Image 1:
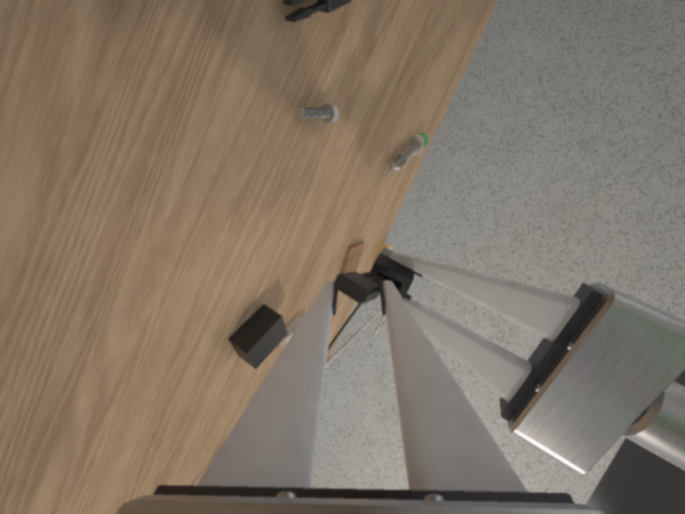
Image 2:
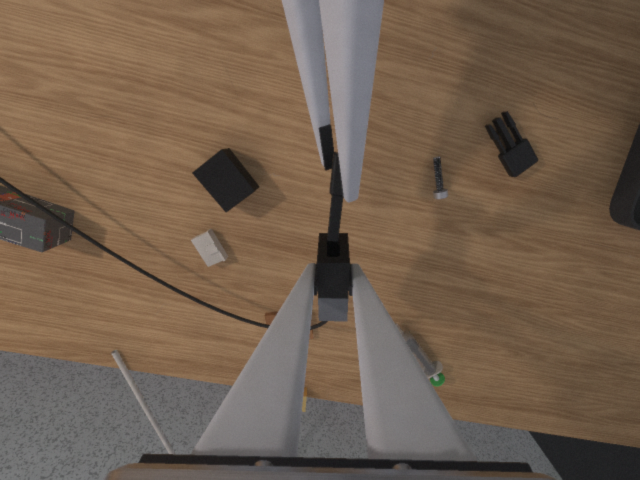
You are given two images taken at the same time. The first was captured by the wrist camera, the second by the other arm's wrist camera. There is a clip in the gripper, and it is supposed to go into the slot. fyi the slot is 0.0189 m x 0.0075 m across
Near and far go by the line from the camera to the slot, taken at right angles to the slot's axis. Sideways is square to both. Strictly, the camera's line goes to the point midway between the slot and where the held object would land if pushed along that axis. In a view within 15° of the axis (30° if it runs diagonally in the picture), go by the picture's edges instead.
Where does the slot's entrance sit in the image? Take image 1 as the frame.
(388, 282)
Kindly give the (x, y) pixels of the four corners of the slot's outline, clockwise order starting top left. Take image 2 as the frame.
(327, 237), (339, 237), (340, 256), (326, 256)
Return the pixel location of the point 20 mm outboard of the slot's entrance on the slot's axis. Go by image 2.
(333, 217)
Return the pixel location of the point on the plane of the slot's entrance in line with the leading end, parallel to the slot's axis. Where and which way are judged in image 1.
(380, 279)
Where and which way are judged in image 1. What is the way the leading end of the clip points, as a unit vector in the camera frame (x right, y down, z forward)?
[0.44, -0.04, 0.90]
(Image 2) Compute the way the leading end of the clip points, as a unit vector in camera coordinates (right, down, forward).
[-0.10, 0.94, 0.34]
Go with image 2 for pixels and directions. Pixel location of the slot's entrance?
(333, 246)
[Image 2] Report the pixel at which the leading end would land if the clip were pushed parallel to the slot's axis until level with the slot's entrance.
(332, 241)
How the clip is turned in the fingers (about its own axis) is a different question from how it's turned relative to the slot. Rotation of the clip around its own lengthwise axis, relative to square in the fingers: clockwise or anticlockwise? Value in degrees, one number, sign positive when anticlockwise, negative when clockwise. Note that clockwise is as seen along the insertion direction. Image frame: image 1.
-27
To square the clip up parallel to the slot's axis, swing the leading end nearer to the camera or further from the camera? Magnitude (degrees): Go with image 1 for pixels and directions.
Nearer, 7°
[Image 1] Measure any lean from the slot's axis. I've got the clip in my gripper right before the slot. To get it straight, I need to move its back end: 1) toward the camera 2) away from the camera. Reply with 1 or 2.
2
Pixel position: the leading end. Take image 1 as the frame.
(380, 280)
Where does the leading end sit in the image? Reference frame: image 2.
(332, 236)
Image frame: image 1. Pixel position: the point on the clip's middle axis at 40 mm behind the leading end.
(355, 287)
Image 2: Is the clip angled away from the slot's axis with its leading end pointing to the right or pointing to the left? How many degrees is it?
Left, 6°
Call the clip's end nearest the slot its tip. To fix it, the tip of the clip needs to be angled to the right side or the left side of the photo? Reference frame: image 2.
It needs to be angled to the right side.
